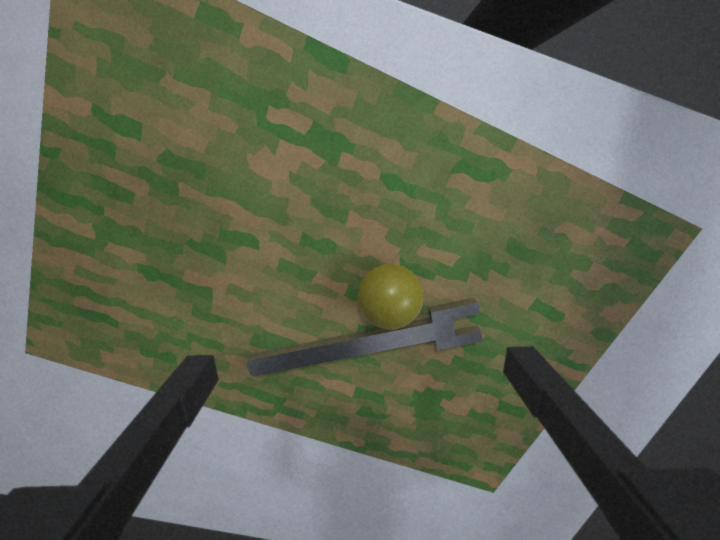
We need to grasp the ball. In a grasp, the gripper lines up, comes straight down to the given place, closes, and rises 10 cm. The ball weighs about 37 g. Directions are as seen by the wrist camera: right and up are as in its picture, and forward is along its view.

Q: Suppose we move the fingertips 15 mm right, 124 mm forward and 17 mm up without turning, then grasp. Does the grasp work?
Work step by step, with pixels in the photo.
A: Open fingertips: (312, 293) and (448, 290)
Their height above the table: 27 mm
Way in: clear.
The fingers overlap it by 22 mm from their tips.
Width at the pads: 47 mm
Once gripped, the pads press on it about 10° from head-on.
Weight: about 37 g
Center of mass: (390, 296), 5 mm horizontally from the middle of where it's gripped
The pads can hold that.
Answer: Yes.
